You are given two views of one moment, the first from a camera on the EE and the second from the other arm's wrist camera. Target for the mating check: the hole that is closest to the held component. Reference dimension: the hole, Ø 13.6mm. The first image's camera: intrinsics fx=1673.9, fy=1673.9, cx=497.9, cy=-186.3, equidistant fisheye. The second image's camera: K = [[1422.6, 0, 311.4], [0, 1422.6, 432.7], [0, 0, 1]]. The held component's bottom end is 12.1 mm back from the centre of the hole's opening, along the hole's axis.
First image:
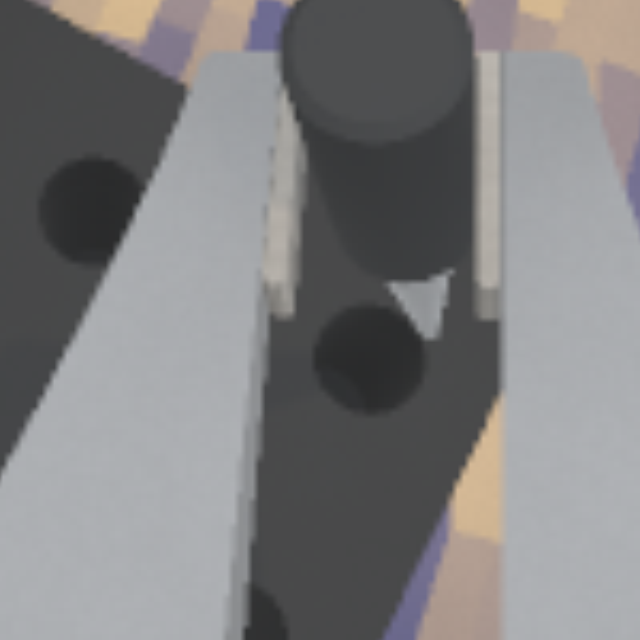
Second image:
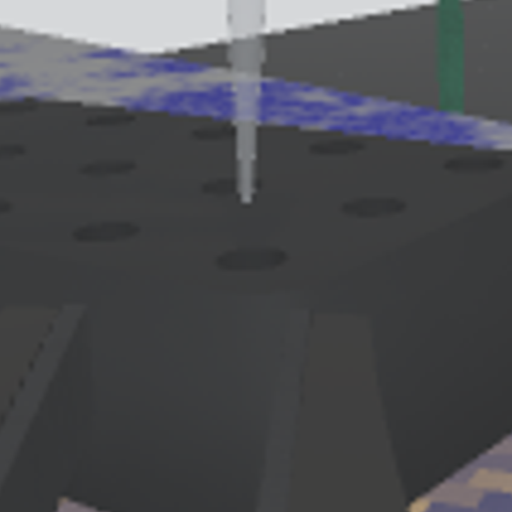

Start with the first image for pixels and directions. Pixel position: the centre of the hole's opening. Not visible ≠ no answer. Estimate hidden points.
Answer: (369, 359)
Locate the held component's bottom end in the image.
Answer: (429, 332)
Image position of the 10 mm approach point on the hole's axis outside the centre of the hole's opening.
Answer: (382, 345)
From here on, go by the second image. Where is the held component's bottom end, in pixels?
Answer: (246, 201)
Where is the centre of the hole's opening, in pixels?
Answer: (251, 259)
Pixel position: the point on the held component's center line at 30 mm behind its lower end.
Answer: (246, 23)
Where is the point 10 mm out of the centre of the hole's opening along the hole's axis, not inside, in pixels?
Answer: (247, 205)
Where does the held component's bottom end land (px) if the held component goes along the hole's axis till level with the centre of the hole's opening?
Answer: (251, 268)
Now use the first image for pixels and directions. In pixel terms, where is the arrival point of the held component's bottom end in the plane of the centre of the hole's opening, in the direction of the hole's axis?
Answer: (411, 349)
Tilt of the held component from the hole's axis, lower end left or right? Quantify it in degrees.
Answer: Right, 13 degrees
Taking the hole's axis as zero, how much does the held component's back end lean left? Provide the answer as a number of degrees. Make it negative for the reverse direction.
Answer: +13
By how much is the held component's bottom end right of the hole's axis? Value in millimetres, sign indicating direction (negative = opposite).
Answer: +5.1
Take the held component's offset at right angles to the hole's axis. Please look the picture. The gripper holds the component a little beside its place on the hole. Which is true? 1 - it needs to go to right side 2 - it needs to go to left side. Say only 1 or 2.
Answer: 2
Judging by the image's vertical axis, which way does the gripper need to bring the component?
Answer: Down
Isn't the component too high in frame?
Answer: Yes
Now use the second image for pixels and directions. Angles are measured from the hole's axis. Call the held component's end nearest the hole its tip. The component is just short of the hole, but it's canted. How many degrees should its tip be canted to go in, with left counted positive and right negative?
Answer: -5°
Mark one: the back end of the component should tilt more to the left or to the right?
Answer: left
